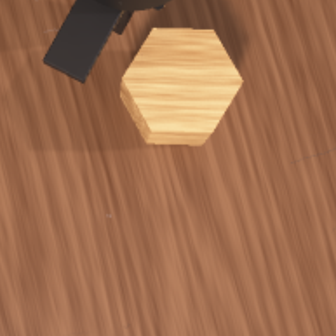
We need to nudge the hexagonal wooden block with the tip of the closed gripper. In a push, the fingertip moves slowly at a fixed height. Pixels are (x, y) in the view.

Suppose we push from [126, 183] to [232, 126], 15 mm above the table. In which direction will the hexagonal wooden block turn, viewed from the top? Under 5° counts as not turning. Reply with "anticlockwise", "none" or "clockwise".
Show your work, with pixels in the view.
In the view, it goes mostly right.
The center of mass is at [178, 89].
The push's line passes below the center of mass.
Pushing right, below the center of mass, turns it counterclockwise.
Answer: anticlockwise
